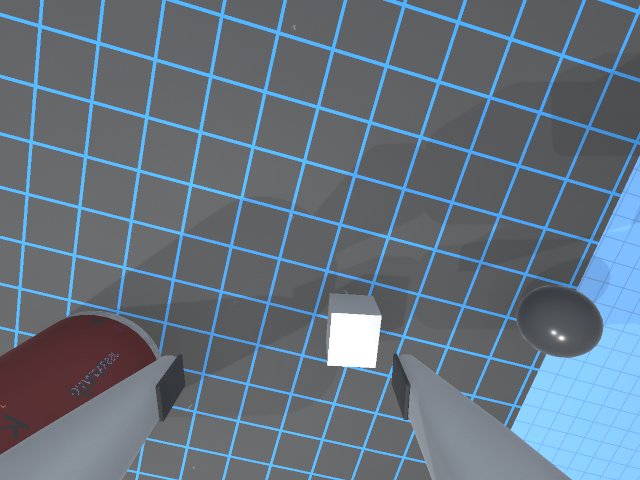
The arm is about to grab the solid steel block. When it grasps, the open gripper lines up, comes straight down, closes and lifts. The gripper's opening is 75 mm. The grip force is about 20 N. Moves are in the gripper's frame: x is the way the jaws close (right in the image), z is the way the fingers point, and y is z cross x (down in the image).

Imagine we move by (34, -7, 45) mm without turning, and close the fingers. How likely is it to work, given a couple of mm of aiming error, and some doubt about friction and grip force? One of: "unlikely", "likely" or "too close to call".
too close to call
